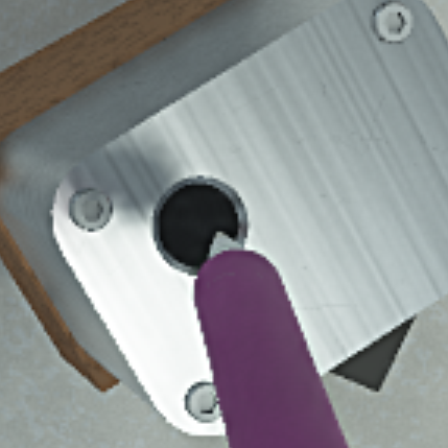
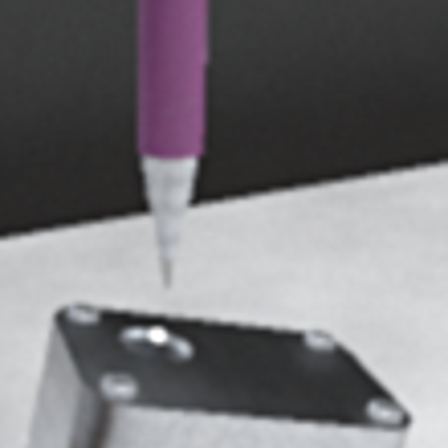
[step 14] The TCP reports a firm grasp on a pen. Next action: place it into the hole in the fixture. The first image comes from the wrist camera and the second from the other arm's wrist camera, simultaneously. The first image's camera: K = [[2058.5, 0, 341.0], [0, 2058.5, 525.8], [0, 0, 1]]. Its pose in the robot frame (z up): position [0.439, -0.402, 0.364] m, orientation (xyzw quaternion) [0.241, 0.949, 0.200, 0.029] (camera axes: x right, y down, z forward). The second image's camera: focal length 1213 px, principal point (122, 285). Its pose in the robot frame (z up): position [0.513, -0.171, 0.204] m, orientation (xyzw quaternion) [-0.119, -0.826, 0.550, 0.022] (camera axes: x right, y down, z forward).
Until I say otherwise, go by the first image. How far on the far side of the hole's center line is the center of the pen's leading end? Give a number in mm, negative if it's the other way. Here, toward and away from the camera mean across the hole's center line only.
-0.2
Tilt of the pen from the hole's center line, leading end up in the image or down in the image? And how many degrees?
up, 12.0 degrees
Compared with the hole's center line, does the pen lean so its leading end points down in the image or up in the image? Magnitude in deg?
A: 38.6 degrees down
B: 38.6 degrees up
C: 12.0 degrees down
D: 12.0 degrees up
D
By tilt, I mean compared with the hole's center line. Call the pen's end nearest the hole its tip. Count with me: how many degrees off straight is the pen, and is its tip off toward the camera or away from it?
5.4 degrees, away from the camera.
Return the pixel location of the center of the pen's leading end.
(219, 236)
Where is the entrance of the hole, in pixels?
(200, 226)
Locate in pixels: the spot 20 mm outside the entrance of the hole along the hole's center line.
(243, 244)
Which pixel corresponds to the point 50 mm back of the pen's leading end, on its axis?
(263, 372)
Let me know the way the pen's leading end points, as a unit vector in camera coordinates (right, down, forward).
[-0.14, -0.39, 0.91]
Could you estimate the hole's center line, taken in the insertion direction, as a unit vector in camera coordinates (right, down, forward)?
[-0.31, -0.24, 0.92]
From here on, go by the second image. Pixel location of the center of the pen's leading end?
(167, 287)
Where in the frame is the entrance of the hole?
(155, 344)
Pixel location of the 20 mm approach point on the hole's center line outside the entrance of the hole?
(182, 231)
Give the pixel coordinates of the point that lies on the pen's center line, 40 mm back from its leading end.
(171, 43)
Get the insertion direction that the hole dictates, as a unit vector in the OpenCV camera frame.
[-0.21, 0.92, 0.32]
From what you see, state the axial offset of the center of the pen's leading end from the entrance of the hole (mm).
10.2 mm
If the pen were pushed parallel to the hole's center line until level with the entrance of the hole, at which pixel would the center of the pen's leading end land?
(154, 344)
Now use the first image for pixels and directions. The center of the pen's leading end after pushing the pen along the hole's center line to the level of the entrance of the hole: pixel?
(198, 227)
